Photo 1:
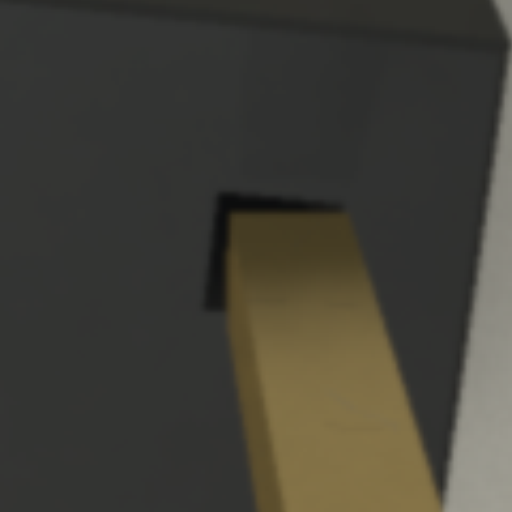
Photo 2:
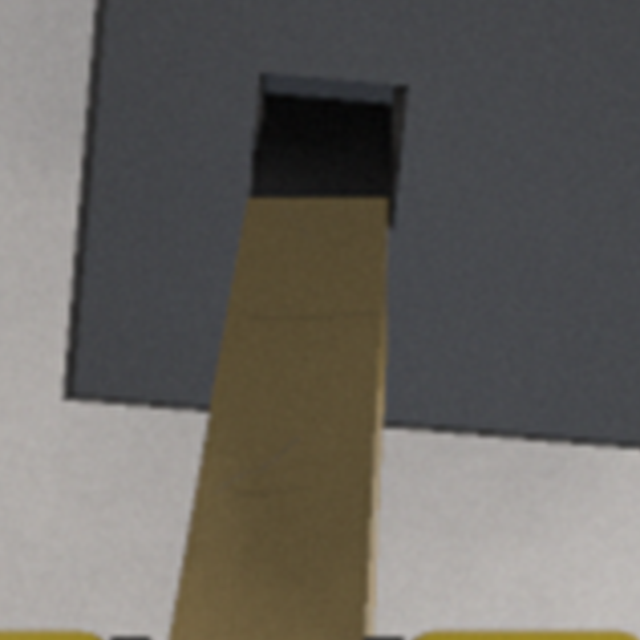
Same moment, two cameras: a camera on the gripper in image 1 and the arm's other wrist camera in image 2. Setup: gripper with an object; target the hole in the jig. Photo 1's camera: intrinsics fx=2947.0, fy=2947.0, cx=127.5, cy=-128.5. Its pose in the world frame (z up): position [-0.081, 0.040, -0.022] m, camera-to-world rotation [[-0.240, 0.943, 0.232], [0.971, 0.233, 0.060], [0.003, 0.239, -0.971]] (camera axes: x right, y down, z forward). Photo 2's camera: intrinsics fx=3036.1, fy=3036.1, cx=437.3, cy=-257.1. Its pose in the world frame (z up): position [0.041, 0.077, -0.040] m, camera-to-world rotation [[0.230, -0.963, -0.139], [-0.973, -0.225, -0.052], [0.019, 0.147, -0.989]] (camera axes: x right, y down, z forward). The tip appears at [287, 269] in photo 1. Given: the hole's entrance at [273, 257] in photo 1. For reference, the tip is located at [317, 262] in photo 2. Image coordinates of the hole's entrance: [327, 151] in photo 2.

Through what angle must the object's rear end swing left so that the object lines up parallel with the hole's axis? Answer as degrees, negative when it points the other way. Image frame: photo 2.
-0.9
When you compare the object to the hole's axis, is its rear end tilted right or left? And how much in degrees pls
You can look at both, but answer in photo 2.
0.9° left
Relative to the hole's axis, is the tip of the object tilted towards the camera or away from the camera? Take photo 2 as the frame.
Towards
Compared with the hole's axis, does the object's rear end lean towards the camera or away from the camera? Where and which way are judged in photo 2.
Away
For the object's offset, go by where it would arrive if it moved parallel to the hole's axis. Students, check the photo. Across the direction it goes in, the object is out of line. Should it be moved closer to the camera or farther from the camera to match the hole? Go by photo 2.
Closer
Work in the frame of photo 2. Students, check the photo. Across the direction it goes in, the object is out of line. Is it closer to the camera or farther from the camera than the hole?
Farther
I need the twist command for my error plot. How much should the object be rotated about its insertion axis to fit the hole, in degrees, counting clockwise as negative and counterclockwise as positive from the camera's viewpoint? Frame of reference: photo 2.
-5.6°
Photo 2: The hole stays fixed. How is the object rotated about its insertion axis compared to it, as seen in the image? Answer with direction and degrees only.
counterclockwise 5.6 degrees
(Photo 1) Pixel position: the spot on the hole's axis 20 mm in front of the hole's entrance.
[289, 371]
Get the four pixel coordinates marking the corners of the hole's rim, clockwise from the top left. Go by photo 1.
[217, 190], [344, 203], [328, 322], [202, 310]
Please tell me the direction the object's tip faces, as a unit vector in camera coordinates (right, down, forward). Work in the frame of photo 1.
[-0.02, -0.19, 0.98]
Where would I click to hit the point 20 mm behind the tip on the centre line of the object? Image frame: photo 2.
[302, 406]
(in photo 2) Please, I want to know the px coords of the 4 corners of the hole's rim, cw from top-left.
[259, 72], [408, 85], [394, 229], [246, 216]
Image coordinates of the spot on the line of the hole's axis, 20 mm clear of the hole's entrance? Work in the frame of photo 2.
[320, 255]
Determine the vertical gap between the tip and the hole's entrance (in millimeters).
10.9
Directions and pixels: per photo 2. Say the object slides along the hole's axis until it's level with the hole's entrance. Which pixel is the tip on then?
[321, 205]
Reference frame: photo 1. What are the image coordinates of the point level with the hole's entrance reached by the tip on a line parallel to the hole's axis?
[279, 212]
